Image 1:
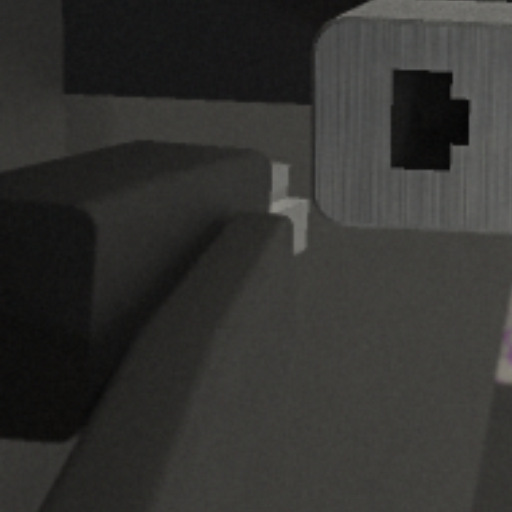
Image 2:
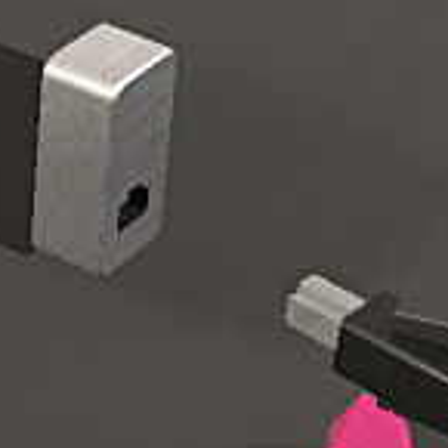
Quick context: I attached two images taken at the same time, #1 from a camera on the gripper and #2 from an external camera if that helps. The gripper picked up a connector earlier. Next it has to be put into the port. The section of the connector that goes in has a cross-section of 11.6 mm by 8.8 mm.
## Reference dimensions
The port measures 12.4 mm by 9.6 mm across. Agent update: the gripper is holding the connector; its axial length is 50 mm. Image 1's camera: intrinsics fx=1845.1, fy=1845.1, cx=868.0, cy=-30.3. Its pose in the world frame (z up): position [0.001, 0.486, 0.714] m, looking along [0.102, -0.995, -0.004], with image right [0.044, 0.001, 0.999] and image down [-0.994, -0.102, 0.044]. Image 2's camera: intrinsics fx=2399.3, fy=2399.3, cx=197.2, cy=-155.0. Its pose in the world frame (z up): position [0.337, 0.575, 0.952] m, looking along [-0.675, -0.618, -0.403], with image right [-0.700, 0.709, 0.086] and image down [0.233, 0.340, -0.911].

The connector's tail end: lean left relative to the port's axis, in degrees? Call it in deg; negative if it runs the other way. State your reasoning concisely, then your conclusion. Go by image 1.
Leading end at (252, 219)
30 mm back along its center line: (120, 271)
If it were straight, that would be at (129, 311)
The difference has a component of 7.9 px left
At about 12.08 px/mm, that's 7.9 / 12.08 = 0.7 mm
Its tail end leans asin(0.7 / 30) = 1° that way, so its leading end points right
=> 1

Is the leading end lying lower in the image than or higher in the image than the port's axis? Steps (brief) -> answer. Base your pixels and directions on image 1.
Leading end at (252, 219), port at (421, 120)
Gap along the axis ≈ 43.8 mm
Pushed straight in, it lands at (374, 129)
Its miss has a component of 9.1 px down in the image
Scale that way ≈ 8.05 px/mm
Offset = 9.1 / 8.05 = 1.1 mm
=> Lower

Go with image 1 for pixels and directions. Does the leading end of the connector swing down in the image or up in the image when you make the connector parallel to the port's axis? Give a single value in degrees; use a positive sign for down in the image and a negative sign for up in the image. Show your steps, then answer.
Leading end at (252, 219)
30 mm back along its center line: (120, 271)
If it were straight, that would be at (129, 311)
The difference has a component of 39.7 px up in the image
At about 11.8 px/mm, that's 39.7 / 11.8 = 3.4 mm
Its tail end leans asin(3.4 / 30) = 7° that way, so its leading end points down in the image
=> -7

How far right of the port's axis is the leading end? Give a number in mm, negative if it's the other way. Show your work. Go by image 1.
Leading end at (252, 219), port at (421, 120)
Gap along the axis ≈ 43.8 mm
Pushed straight in, it lands at (374, 129)
Its miss has a component of 47.1 px left
Scale that way ≈ 8.17 px/mm
Offset = 47.1 / 8.17 = 5.8 mm
=> -5.8

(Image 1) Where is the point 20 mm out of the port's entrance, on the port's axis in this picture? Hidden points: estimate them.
(376, 156)

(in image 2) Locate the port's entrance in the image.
(133, 209)

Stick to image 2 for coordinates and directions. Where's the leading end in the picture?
(302, 299)

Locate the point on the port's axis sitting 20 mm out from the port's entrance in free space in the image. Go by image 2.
(208, 240)

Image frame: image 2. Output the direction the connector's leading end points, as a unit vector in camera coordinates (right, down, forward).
[-0.78, -0.34, 0.53]

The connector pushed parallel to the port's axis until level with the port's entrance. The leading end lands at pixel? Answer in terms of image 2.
(134, 228)

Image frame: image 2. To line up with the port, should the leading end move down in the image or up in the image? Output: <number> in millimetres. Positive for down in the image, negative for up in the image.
-3.8
